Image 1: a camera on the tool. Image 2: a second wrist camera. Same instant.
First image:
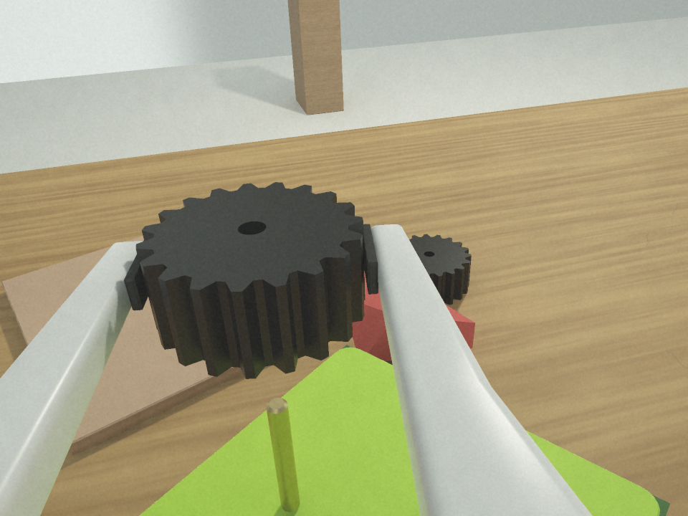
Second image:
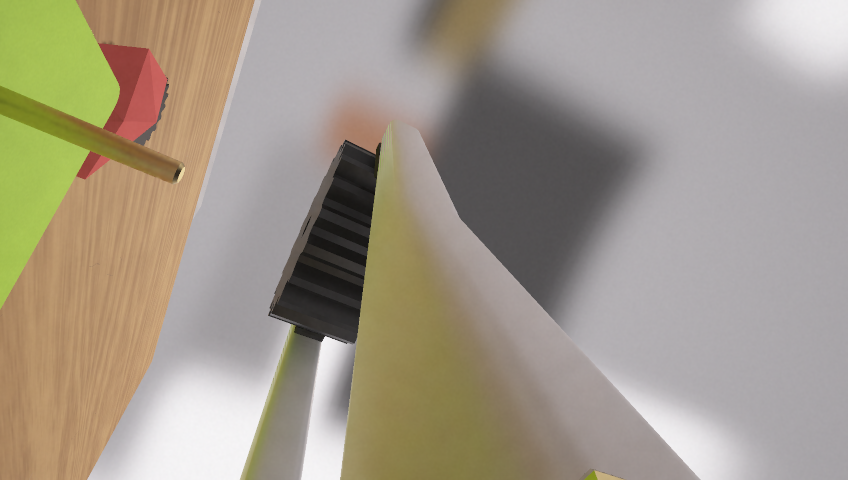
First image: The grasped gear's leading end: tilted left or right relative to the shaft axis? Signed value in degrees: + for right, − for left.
0
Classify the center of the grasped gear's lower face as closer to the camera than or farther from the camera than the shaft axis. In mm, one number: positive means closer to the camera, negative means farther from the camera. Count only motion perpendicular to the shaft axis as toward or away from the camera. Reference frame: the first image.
0.0
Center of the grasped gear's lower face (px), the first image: (262, 306)
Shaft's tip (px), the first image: (276, 403)
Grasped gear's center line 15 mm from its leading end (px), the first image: (254, 247)
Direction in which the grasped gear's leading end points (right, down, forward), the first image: [0.04, 0.85, 0.52]
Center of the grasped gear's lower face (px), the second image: (306, 226)
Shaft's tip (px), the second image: (181, 174)
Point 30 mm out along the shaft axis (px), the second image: (311, 228)
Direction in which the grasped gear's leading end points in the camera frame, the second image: [-0.88, -0.39, -0.28]
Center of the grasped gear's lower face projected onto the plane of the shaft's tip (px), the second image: (181, 174)
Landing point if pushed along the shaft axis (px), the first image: (276, 403)
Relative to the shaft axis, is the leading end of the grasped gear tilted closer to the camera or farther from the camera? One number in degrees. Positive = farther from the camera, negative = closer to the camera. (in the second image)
0
